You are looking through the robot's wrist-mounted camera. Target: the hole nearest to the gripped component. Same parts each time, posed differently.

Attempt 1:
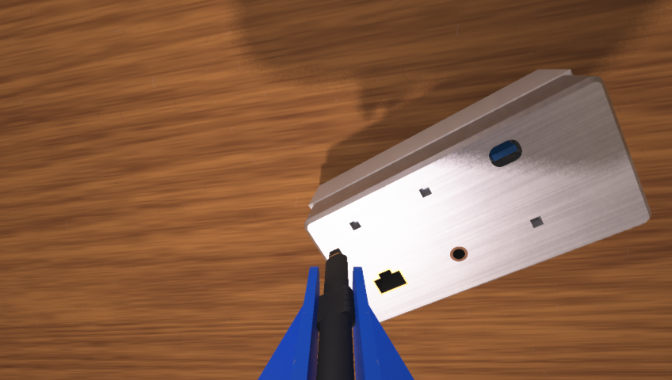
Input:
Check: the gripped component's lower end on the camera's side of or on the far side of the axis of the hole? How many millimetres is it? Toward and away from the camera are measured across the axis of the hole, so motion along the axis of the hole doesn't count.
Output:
Camera's side, 3 mm
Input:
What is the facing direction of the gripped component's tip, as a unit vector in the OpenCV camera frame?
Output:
[0.01, -0.36, 0.93]
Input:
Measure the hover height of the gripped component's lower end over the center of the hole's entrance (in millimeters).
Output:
29 mm

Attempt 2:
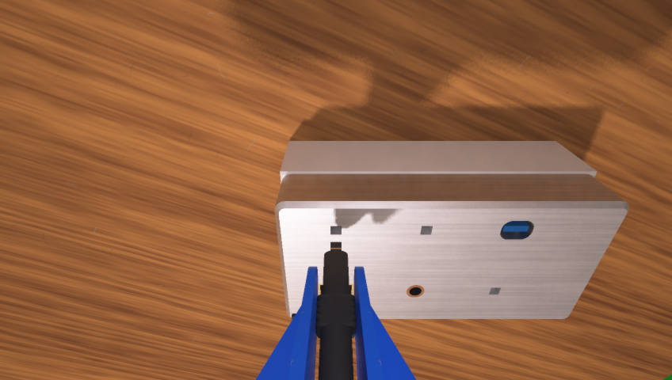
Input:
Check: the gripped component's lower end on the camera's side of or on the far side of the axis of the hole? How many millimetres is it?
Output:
0 mm
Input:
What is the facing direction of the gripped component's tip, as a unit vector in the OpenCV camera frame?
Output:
[0.00, -0.53, 0.85]
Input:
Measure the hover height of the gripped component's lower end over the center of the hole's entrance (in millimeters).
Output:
8 mm

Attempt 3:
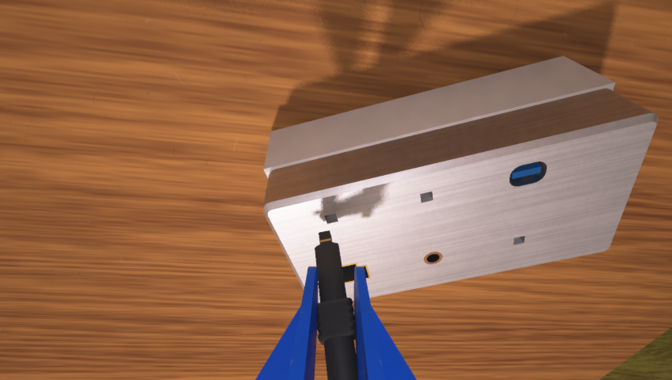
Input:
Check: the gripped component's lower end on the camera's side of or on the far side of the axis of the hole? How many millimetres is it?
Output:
Far side, 1 mm
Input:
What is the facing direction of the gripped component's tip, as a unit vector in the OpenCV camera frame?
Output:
[-0.13, -0.78, 0.61]
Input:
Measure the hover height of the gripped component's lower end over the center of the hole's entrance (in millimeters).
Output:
6 mm

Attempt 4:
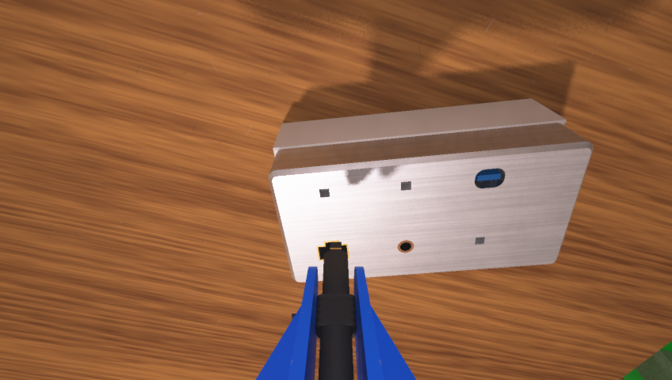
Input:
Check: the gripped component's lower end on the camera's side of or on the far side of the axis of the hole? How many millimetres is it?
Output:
Far side, 3 mm
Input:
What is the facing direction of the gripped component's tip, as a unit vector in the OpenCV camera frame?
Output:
[0.00, -0.53, 0.85]
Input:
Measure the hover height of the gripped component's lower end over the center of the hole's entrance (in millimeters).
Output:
26 mm
